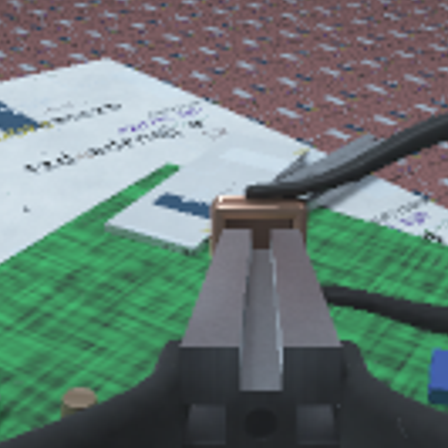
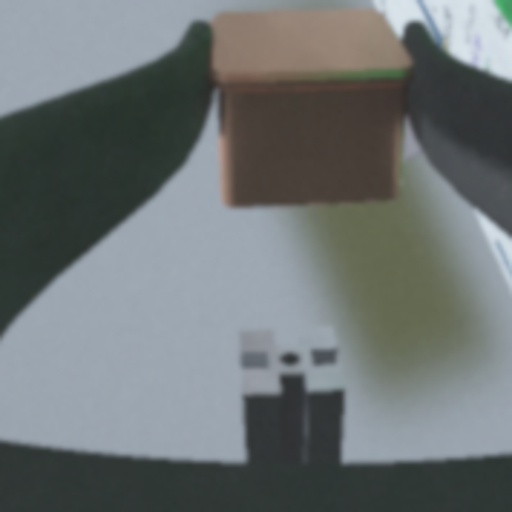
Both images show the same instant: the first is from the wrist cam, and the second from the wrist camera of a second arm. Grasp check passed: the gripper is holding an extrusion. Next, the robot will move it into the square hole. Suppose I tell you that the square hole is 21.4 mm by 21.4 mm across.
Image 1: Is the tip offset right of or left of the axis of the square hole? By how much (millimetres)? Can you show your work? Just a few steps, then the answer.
Tip at (261, 266), square hole at (259, 253)
Gap along the axis ≈ 46.1 mm
Pushed straight in, it lands at (261, 244)
Its miss has a component of 2.0 px right
Scale that way ≈ 3.19 px/mm
Offset = 2.0 / 3.19 = 0.6 mm
=> Right, 0.6 mm

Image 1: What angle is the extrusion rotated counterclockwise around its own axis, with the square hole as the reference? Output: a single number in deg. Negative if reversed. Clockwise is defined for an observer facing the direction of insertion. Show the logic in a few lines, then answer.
Across its tip, its midline runs from (223, 266) to (298, 266)
Matched to the square hole, that would run from (223, 266) to (298, 266)
So it's rolled about 0°
=> 0

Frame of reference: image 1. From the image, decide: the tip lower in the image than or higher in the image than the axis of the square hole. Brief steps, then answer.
Tip at (261, 266), square hole at (259, 253)
Gap along the axis ≈ 46.1 mm
Pushed straight in, it lands at (261, 244)
Its miss has a component of 8.7 px up in the image
Scale that way ≈ 3.16 px/mm
Offset = 8.7 / 3.16 = 2.8 mm
=> Higher
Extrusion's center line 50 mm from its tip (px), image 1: (261, 301)
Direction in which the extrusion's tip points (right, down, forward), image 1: [-0.01, -0.15, 0.99]
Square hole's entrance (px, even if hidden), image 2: (304, 164)
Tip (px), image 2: (290, 358)
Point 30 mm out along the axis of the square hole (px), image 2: (303, 296)
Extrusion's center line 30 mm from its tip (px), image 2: (290, 451)
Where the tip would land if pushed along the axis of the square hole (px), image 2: (289, 166)

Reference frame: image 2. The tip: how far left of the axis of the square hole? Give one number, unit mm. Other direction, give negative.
+2.7
